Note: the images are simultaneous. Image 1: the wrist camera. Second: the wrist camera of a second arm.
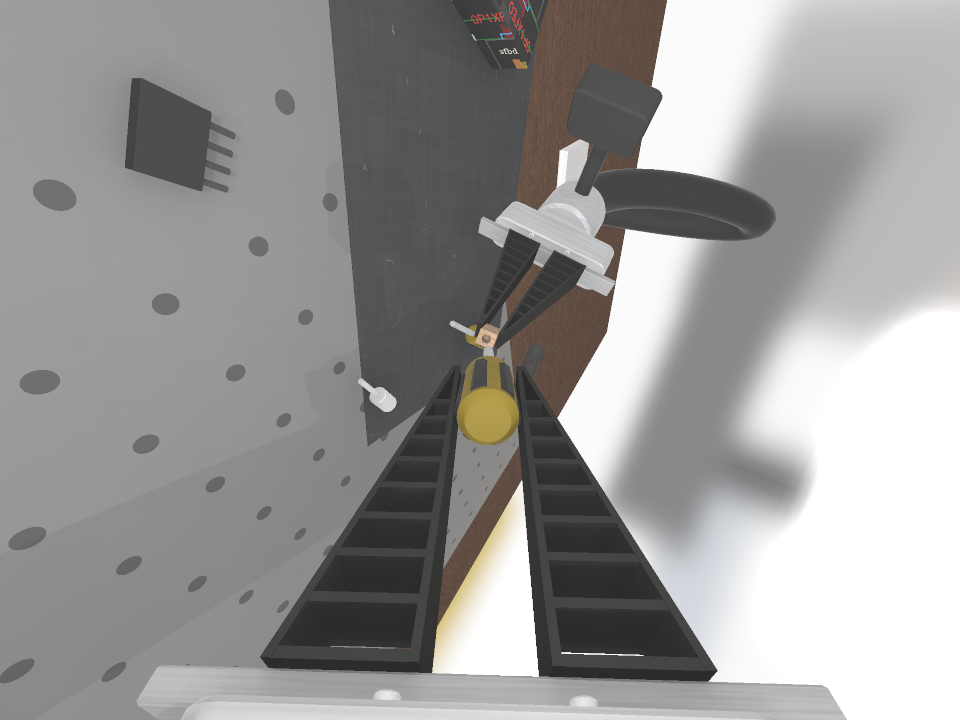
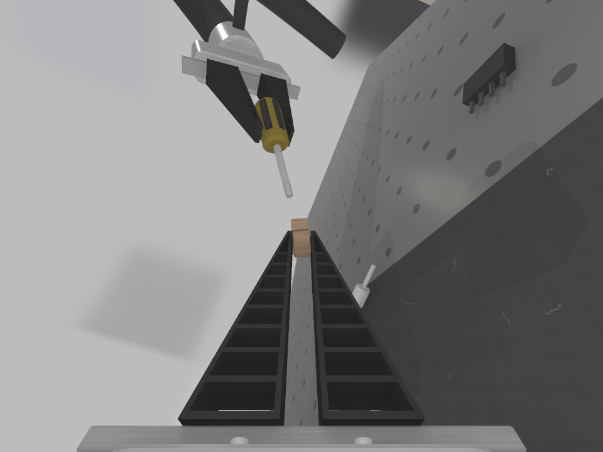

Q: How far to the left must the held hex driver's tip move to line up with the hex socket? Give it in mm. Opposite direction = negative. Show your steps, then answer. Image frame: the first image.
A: Tip at (488, 350), hex socket at (486, 338)
Gap along the axis ≈ 21.3 mm
Pushed straight in, it lands at (493, 343)
Its miss has a component of 7.0 px to the right
Scale that way ≈ 1.5 px/mm
Offset = 7.0 / 1.5 = 4.7 mm
So: 4.7

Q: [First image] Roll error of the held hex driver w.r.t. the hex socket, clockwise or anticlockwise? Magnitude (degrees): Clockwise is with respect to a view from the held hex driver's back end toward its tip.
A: 3° anticlockwise

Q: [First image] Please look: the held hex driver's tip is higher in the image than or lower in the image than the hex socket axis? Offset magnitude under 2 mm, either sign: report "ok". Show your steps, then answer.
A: Tip at (488, 350), hex socket at (486, 338)
Gap along the axis ≈ 21.3 mm
Pushed straight in, it lands at (493, 343)
Its miss has a component of 4.4 px toward the bottom of the picture
Scale that way ≈ 1.49 px/mm
Offset = 4.4 / 1.49 = 3.0 mm
So: Lower

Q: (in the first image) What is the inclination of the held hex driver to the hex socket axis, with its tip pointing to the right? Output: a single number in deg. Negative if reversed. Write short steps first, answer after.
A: Tip at (488, 350)
50 mm back along its center line: (488, 378)
If it were straight, that would be at (473, 371)
The difference has a component of 14.2 px to the right
At about 2.1 px/mm, that's 14.2 / 2.1 = 6.8 mm
Its back end leans asin(6.8 / 50) = 8° that way, so its tip points to the left
So: -8

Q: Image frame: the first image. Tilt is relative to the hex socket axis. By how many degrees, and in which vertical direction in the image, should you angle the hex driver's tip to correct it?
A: 4° down

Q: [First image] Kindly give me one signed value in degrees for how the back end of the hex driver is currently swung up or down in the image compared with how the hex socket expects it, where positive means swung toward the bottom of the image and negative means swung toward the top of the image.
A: +4°
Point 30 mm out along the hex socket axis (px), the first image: (478, 347)
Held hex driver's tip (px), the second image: (289, 196)
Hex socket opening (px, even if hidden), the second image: (299, 221)
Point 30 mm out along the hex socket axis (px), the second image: (295, 185)
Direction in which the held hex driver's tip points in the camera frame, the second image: [0.24, 0.91, -0.33]
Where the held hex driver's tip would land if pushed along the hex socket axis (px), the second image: (291, 222)

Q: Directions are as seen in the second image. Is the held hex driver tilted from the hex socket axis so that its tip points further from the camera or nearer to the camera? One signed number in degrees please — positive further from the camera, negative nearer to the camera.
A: 0

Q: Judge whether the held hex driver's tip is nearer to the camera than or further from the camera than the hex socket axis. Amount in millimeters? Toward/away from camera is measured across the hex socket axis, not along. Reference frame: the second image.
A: 0.6 mm further
